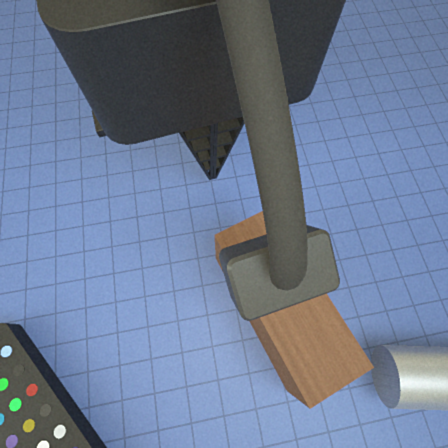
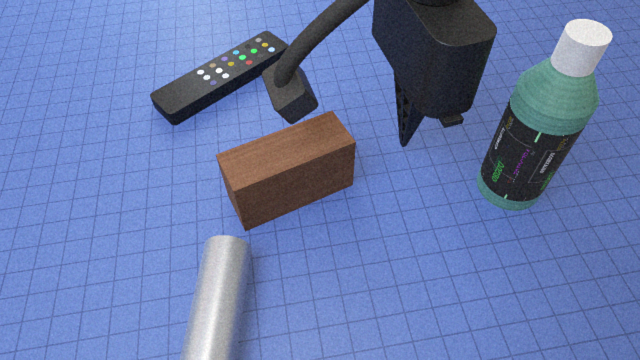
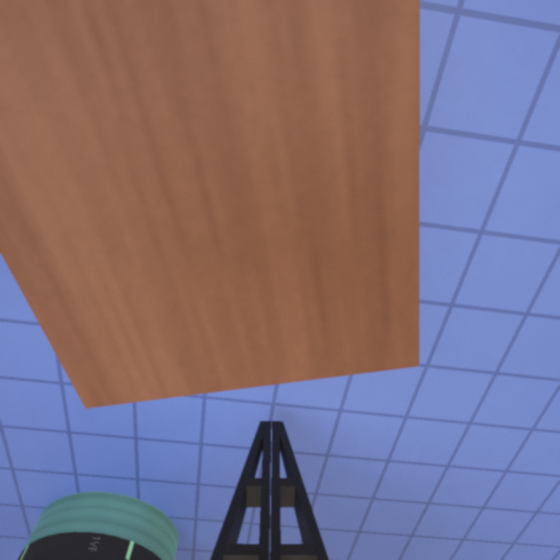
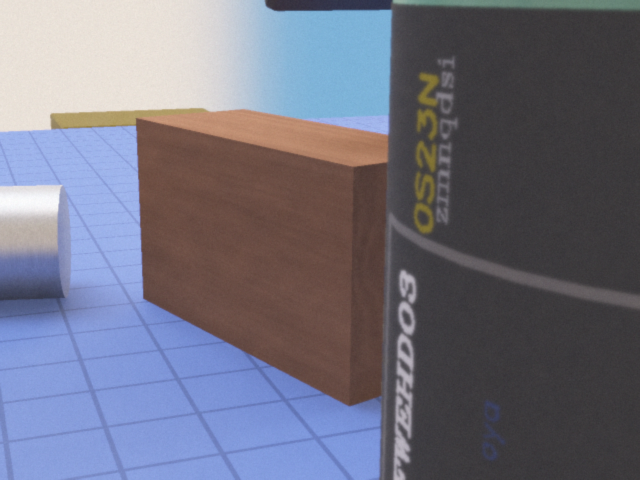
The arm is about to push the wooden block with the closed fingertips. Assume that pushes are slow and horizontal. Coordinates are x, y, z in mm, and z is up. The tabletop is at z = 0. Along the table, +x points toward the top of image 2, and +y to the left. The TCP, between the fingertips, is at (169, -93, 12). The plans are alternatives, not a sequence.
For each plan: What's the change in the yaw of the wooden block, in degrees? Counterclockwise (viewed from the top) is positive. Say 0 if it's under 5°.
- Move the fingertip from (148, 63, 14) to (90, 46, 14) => 39
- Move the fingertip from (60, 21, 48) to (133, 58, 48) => -44
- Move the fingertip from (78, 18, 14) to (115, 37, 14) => -32
